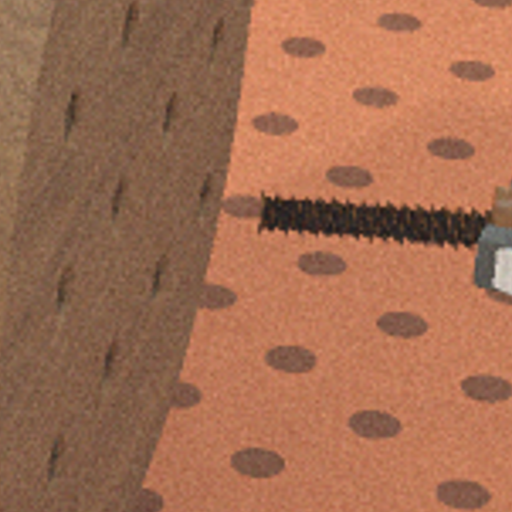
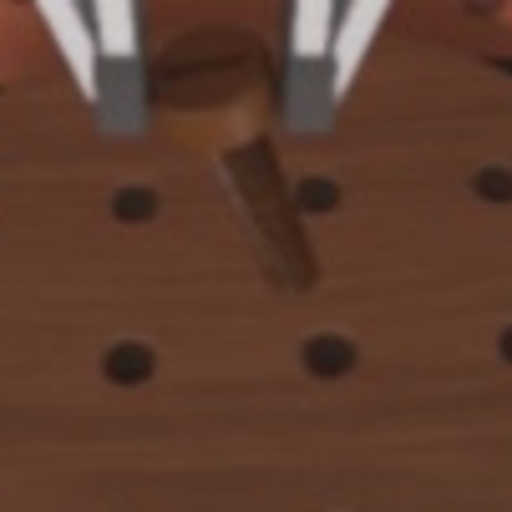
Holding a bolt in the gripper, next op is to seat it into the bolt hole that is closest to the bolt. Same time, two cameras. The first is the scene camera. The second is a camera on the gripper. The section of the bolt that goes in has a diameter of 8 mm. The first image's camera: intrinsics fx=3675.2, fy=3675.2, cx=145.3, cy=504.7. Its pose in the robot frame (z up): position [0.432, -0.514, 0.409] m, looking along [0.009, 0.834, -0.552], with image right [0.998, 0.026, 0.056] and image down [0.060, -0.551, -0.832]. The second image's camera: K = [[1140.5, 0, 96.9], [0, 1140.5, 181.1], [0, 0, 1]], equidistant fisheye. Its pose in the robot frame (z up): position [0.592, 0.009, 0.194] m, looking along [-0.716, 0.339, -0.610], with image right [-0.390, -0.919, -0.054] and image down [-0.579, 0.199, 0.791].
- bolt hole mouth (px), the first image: (119, 204)
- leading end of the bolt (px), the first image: (259, 212)
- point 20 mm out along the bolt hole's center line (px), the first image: (231, 225)
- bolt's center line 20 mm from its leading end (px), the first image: (375, 221)
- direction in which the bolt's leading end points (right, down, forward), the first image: [-1.00, -0.08, 0.03]
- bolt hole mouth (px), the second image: (328, 351)
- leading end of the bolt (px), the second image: (294, 277)
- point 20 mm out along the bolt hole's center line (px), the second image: (330, 286)
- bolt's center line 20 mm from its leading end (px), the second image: (261, 198)
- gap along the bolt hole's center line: 23.5 mm
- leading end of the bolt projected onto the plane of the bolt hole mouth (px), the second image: (295, 355)
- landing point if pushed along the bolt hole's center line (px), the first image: (128, 188)
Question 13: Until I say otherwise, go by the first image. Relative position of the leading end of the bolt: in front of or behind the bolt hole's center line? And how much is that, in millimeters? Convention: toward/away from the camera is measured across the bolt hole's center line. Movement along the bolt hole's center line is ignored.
4.6 mm behind
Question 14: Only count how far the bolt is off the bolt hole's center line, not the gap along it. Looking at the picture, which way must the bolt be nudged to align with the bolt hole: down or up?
Down
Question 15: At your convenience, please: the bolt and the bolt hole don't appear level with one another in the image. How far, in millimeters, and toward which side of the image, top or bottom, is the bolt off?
Toward the top, 3.0 mm
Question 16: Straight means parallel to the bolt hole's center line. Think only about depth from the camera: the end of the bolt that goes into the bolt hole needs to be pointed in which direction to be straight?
Away from the camera
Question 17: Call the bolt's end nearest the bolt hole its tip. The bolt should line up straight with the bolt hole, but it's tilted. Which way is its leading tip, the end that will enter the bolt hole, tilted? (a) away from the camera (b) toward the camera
b
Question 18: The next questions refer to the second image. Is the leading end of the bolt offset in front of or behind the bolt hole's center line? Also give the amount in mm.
0.7 mm in front
